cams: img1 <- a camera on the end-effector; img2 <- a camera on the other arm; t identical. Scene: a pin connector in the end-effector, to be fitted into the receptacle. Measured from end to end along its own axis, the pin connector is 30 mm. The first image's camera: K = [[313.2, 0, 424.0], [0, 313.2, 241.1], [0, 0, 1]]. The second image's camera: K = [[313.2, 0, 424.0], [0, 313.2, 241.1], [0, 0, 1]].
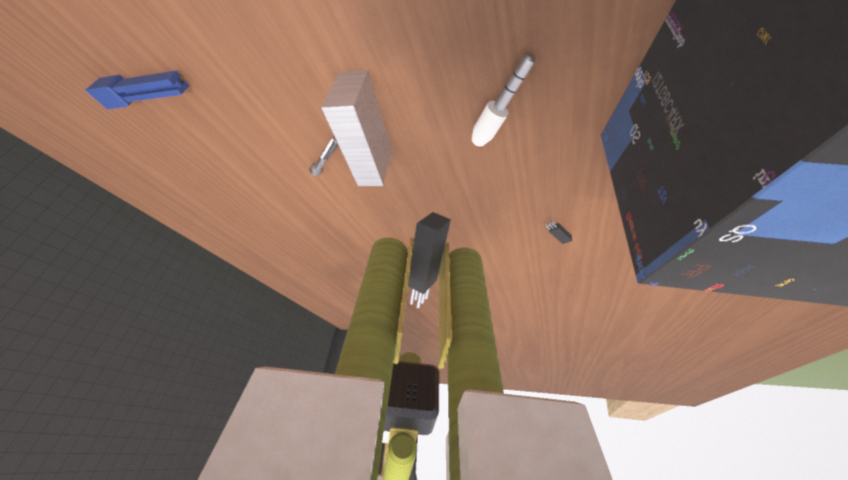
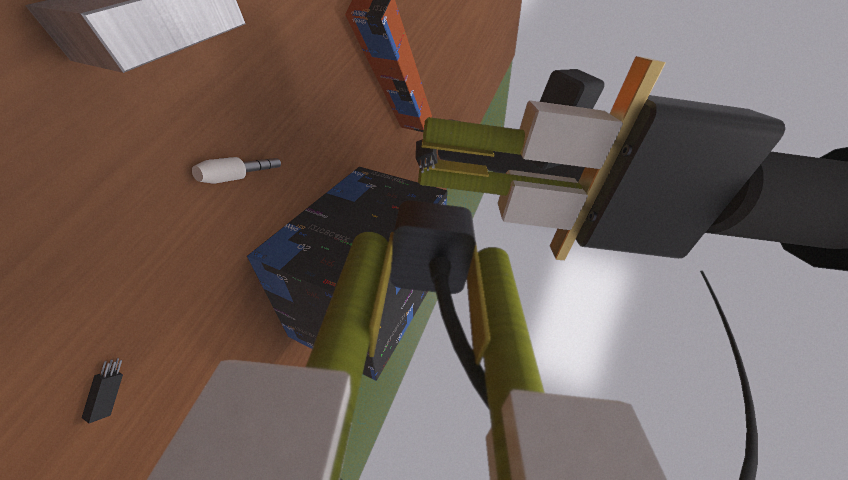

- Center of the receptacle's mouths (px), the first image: [411, 392]
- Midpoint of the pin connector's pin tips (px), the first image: [418, 300]
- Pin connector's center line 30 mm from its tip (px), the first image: [434, 221]
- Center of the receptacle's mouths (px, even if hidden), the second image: [440, 233]
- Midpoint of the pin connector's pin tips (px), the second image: [426, 167]
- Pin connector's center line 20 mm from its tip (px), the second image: [426, 150]
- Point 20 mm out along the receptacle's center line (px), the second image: [440, 203]
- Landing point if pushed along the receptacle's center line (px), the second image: [421, 223]
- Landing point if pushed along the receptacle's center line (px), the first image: [405, 375]
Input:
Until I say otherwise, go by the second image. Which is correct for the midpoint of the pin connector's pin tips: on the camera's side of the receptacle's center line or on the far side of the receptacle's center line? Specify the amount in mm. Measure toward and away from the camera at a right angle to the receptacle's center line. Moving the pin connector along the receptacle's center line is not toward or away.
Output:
Camera's side, 3.7 mm
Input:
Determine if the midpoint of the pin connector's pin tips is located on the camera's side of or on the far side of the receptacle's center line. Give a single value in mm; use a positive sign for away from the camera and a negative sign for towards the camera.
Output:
-3.7
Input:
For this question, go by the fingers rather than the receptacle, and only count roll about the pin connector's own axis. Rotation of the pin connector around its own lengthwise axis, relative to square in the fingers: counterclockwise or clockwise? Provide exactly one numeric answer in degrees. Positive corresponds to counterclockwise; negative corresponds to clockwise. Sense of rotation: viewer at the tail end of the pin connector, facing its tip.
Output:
-29
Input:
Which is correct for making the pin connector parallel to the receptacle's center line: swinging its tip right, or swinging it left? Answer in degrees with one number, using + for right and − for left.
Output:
-3
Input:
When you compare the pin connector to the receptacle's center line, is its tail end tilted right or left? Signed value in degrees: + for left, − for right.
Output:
3
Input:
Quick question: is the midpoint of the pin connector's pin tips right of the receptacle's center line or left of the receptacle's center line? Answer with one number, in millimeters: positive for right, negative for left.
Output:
-6.4
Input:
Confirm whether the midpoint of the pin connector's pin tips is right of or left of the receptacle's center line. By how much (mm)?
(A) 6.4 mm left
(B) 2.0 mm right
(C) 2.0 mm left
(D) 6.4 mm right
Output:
A
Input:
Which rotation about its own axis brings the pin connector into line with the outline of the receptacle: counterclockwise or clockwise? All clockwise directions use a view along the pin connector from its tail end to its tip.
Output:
Counterclockwise
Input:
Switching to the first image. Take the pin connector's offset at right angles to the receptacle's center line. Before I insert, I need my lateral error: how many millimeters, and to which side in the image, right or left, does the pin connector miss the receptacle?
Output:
3.8 mm, left
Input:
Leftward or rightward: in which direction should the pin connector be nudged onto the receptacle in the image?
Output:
Rightward
